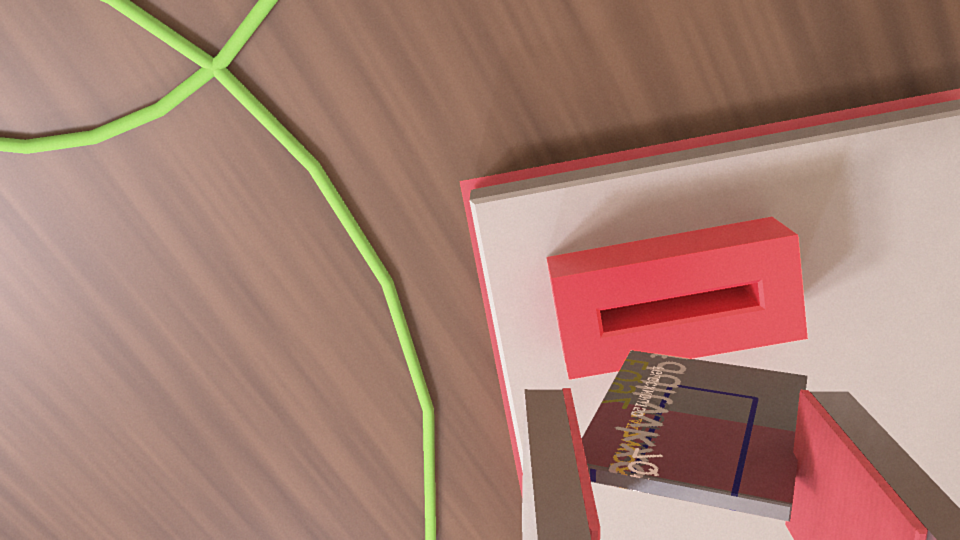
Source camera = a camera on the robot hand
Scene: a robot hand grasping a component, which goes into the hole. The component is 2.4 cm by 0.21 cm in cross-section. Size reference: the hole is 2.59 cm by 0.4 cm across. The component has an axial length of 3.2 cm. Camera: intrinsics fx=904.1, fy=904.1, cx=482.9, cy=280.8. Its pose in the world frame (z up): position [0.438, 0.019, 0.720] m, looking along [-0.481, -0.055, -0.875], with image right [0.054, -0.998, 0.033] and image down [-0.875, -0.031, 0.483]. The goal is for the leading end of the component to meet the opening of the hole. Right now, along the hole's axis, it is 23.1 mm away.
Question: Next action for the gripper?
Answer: Swing the component's back end 21° right and 4° toward the top of the picture, pivoting on its leading end. Roll it 11° counterclockwise, as seen from its back end. Shift the component 1.1 mm toward the top of the picture. Then push it straight in.
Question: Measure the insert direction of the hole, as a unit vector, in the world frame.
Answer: [-0.22, -0.05, -0.97]
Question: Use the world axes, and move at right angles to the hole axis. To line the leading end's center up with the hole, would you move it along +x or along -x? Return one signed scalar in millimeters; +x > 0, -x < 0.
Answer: 1.1
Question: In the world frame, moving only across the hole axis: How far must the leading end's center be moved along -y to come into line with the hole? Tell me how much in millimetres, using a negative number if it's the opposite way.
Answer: -0.4
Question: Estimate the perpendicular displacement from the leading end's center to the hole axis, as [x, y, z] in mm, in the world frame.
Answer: [1.1, 0.4, -0.3]
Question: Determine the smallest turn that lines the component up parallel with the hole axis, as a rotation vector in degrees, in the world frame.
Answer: [20, 5, -5]
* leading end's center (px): (715, 368)
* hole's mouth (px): (680, 309)
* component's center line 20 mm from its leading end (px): (692, 438)
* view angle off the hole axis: 21°
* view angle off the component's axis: 26°
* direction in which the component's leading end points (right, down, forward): [0.36, -0.33, 0.87]
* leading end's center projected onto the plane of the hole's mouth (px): (682, 315)
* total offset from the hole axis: 1.2 mm
